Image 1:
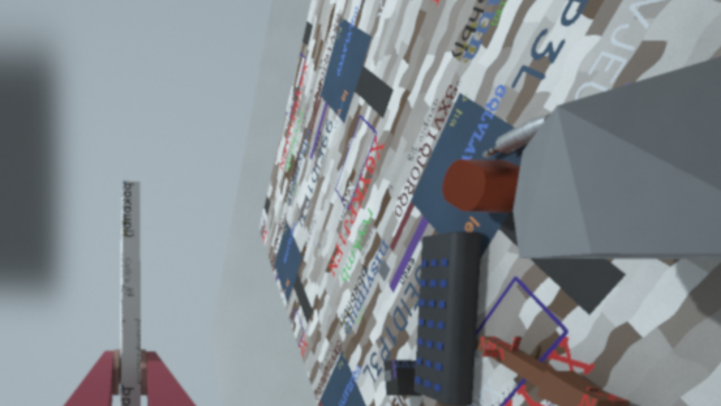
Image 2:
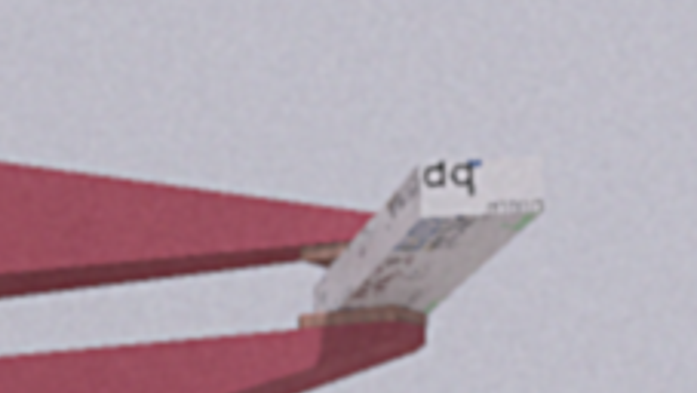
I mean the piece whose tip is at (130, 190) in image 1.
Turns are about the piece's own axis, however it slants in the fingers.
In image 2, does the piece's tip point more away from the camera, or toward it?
Toward
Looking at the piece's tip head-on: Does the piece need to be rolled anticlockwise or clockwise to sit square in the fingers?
Clockwise
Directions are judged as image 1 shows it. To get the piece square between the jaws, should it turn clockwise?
No
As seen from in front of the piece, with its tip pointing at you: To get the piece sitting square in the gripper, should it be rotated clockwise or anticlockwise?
Clockwise
